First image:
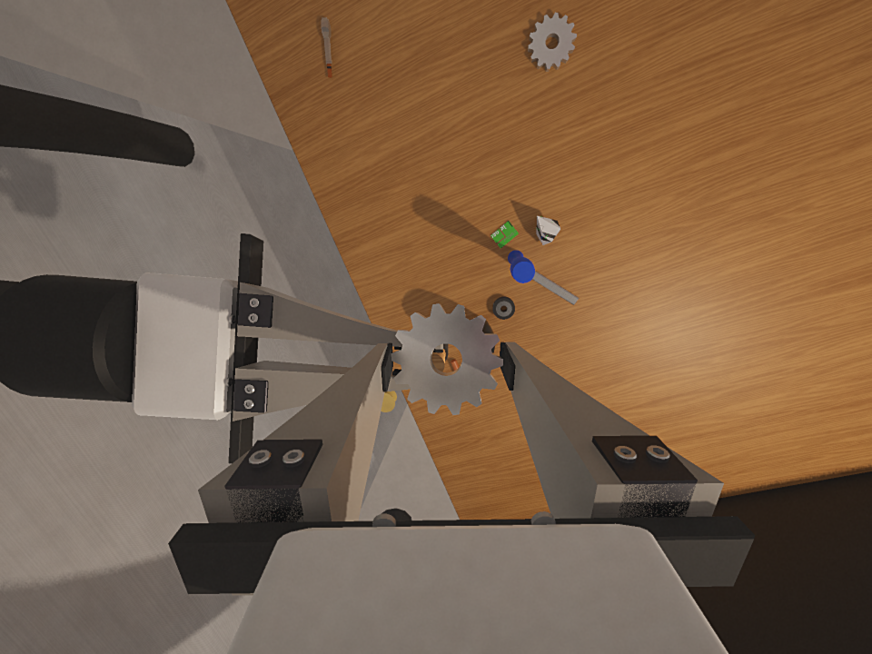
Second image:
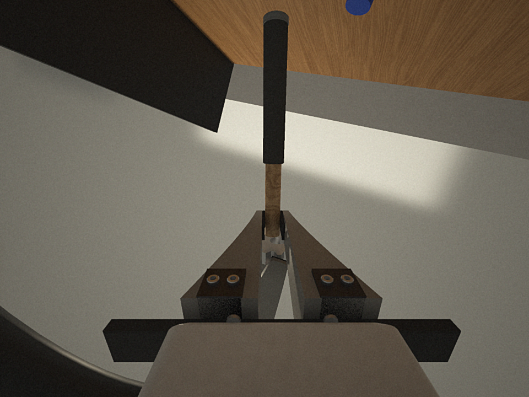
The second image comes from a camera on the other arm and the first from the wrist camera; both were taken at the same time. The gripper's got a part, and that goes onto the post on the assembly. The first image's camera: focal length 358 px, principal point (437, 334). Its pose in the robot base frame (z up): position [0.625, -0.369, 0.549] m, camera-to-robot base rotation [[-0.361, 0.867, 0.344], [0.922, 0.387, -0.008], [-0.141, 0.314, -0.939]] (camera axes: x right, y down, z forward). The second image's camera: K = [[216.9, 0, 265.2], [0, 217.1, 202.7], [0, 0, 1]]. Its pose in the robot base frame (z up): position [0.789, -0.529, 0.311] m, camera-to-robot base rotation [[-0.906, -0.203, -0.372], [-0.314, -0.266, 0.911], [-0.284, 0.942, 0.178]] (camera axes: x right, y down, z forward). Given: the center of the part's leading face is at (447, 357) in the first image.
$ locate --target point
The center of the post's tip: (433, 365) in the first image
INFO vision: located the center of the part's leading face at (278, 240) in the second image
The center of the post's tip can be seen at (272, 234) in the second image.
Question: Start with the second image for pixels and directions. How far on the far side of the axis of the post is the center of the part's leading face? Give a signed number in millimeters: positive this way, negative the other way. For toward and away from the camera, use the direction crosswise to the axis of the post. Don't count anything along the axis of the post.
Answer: 7.7
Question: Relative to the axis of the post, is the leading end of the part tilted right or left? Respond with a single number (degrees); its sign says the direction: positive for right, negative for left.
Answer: 0
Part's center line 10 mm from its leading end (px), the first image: (445, 359)
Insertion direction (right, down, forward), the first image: [0.03, -0.05, 1.00]
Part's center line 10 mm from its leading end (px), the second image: (278, 250)
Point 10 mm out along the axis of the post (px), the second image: (272, 244)
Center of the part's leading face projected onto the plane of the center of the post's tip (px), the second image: (278, 230)
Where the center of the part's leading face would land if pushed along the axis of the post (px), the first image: (447, 355)
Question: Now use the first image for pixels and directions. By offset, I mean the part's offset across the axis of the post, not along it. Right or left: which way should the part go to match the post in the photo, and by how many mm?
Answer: Left, 7.9 mm
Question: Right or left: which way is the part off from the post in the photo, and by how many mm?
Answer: Right, 7.9 mm
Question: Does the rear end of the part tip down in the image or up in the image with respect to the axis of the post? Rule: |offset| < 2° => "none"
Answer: none
